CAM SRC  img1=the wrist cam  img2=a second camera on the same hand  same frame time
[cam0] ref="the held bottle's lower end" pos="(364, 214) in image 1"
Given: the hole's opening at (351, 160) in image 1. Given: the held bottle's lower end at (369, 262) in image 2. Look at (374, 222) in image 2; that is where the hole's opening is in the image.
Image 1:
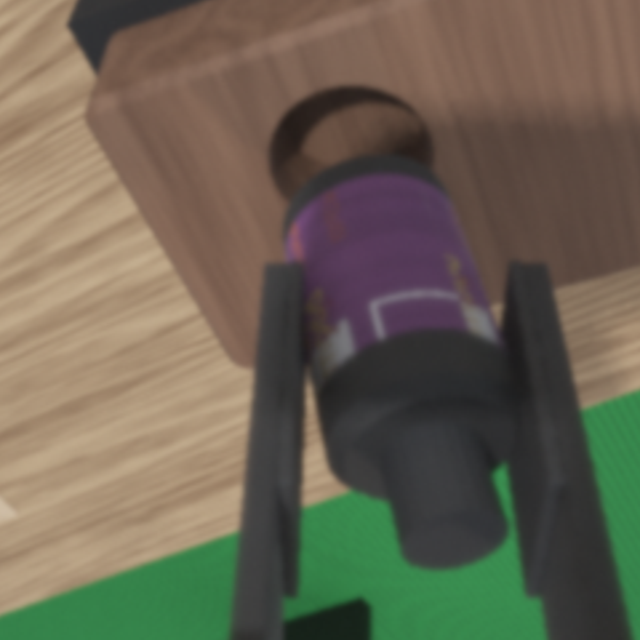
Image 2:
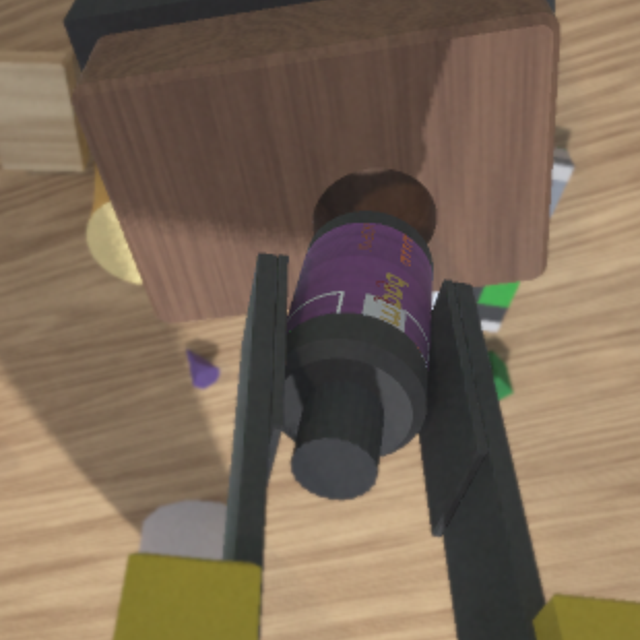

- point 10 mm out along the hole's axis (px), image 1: (351, 197)
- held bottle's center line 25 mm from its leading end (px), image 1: (399, 340)
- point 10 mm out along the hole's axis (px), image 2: (377, 251)
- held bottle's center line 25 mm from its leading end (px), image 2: (356, 340)
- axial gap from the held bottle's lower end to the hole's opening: 14.1 mm
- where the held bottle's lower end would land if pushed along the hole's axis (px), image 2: (365, 220)
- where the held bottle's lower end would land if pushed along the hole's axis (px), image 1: (363, 160)
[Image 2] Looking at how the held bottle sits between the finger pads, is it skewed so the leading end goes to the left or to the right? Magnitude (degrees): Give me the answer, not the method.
10 degrees right
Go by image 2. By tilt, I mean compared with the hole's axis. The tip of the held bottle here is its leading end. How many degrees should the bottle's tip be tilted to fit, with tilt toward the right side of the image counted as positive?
-8°
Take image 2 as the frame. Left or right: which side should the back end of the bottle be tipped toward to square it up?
Right
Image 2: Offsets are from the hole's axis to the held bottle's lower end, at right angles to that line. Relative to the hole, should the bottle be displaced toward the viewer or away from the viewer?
Away from the viewer
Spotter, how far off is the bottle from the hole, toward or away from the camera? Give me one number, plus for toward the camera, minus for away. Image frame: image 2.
+0.7 mm
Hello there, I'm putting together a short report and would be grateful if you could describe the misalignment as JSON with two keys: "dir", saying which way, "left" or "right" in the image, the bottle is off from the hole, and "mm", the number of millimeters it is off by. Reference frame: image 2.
{"dir": "left", "mm": 1.8}
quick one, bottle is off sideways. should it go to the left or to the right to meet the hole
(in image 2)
to the right
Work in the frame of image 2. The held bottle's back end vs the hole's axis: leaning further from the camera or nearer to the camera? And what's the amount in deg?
8 degrees nearer
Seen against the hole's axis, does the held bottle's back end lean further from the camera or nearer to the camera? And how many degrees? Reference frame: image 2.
8 degrees nearer
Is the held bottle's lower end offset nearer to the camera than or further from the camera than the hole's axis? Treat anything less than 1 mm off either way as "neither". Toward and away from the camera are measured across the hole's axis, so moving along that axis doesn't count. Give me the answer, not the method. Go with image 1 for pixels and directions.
neither
